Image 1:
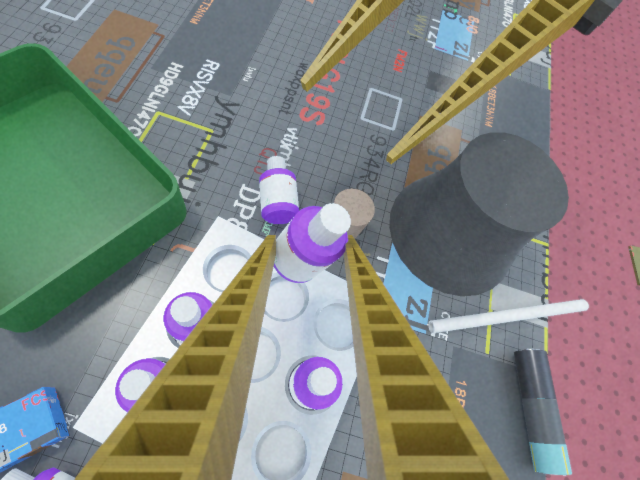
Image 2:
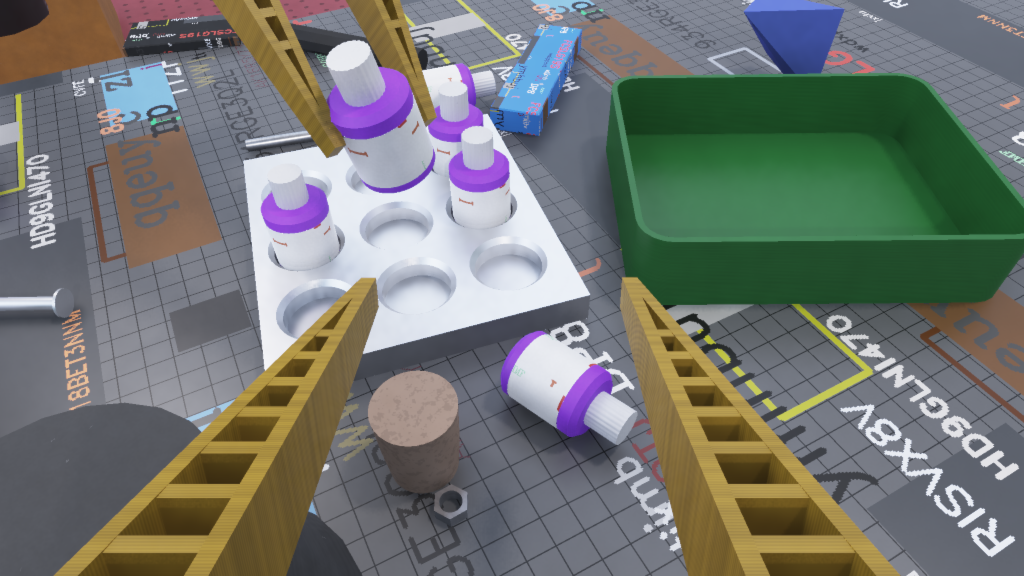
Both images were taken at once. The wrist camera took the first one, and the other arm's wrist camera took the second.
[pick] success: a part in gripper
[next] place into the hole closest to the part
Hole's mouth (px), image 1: (283, 296)
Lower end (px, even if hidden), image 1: (295, 258)
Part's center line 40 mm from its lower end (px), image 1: (332, 221)
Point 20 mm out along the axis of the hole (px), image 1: (286, 286)
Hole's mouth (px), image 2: (416, 284)
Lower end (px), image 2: (399, 168)
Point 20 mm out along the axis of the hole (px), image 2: (409, 244)
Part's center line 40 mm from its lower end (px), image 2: (351, 63)
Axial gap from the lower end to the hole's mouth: 55 mm
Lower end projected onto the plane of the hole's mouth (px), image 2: (419, 289)
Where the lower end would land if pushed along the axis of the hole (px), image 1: (285, 291)

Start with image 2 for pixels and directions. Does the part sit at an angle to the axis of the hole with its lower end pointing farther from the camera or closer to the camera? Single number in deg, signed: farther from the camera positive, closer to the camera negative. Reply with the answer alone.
8

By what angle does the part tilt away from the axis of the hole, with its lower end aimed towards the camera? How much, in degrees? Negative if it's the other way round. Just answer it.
-8

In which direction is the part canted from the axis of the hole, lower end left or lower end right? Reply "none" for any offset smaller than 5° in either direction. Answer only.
Right

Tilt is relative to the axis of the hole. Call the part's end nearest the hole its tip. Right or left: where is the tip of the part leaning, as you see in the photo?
right

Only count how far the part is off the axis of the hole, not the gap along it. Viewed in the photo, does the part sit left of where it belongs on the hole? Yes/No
No

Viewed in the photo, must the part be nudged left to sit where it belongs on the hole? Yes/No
Yes

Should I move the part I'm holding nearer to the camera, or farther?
I should move it farther.

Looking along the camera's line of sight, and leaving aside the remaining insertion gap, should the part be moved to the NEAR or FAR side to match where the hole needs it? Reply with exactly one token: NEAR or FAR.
FAR
